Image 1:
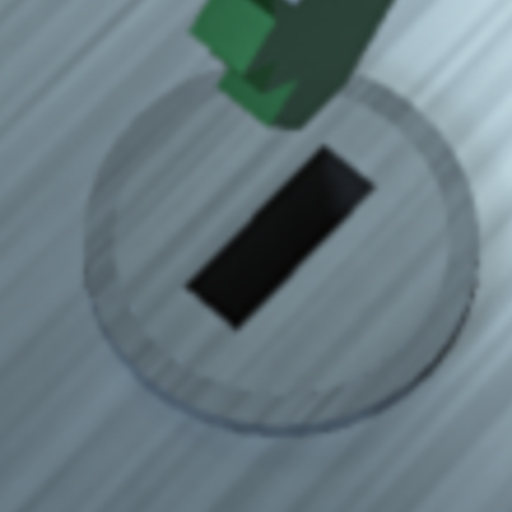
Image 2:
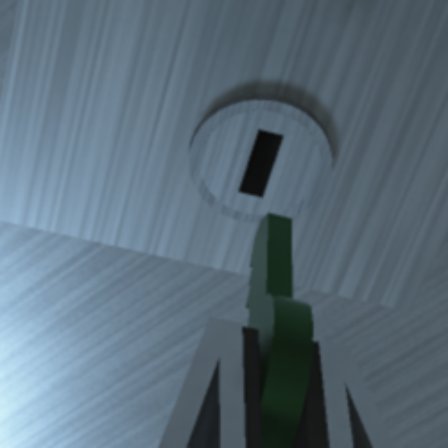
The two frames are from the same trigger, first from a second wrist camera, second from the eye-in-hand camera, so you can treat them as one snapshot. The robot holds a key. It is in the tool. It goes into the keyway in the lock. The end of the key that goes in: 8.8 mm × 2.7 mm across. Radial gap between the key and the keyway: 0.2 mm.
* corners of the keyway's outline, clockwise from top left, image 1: (323,143), (377,187), (237,333), (182,287)
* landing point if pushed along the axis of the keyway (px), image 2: (266,161)
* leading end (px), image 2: (269,232)
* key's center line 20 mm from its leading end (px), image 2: (266,344)
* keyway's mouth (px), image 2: (260,163)
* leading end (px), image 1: (298,87)
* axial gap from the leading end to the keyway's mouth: 15 mm
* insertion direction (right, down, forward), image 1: [0.02, 0.45, 0.89]
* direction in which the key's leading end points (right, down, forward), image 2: [-0.03, -0.63, 0.77]
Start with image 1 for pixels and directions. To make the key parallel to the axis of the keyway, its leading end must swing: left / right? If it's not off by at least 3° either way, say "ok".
ok
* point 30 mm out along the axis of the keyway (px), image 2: (265,316)
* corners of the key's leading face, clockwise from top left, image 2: (260,219), (284,225), (277,244), (254,238)
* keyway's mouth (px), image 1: (280,236)
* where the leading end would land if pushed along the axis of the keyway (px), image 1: (298,236)
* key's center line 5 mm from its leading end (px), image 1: (295,28)
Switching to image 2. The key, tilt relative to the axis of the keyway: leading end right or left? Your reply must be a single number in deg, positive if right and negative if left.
2.0
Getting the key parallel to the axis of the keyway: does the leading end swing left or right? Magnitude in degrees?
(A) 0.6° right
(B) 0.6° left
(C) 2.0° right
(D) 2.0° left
D
